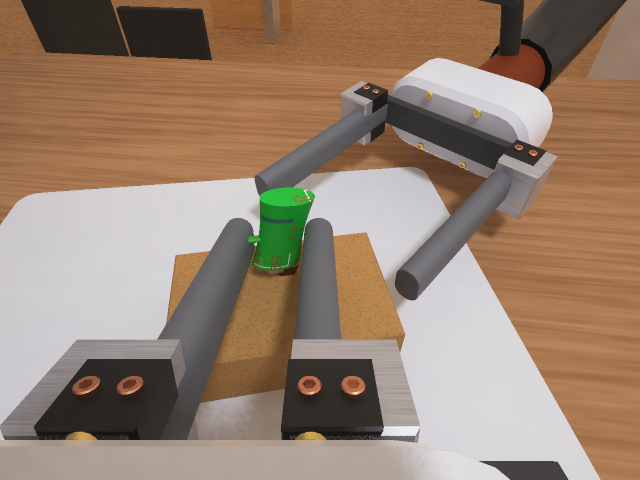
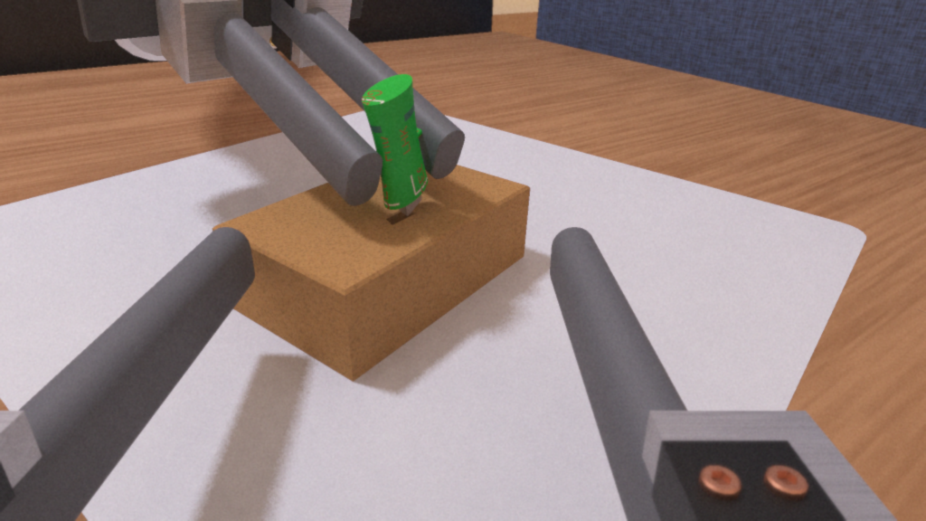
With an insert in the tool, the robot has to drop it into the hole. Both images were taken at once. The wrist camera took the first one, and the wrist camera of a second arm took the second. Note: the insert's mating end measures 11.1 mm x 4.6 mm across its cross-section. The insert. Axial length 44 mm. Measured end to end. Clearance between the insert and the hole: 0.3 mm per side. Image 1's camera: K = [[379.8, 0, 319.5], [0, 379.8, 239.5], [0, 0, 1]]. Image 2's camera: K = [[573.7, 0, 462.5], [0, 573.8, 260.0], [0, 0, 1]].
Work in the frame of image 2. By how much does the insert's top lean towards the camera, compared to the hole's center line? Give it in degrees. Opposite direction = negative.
8

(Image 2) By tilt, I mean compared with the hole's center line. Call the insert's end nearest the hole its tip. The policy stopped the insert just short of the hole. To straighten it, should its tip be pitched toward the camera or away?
Its tip should be pitched toward the camera.
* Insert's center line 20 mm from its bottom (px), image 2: (400, 157)
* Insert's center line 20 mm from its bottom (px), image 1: (280, 239)
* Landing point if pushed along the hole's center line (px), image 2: (409, 211)
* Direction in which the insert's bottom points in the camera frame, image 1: [-0.20, 0.73, 0.66]
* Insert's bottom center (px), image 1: (275, 269)
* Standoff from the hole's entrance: 2 mm
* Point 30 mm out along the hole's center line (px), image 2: (396, 132)
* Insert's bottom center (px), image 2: (409, 206)
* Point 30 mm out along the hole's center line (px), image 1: (282, 224)

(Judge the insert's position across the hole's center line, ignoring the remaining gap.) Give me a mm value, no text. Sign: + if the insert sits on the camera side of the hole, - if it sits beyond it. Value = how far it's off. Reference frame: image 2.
-4

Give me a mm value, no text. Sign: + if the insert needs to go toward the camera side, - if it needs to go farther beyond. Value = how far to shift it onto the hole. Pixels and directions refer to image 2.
4
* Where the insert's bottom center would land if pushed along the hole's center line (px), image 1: (275, 272)
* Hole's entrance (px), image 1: (287, 270)
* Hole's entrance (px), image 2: (398, 216)

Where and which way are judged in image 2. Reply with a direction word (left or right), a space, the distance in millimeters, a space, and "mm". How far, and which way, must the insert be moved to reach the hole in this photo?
left 4 mm

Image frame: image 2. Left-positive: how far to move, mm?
4 mm

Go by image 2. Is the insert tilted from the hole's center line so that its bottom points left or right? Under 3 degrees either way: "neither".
Right

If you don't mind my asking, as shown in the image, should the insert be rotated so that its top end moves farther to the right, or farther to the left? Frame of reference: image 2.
Its top end should move 8° farther to the right.

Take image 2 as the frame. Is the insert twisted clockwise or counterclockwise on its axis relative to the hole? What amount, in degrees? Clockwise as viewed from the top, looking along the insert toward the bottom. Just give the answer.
12 degrees counterclockwise

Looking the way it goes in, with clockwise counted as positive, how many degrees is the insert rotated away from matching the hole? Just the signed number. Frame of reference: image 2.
-12

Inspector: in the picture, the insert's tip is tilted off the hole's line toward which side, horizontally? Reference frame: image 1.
Left
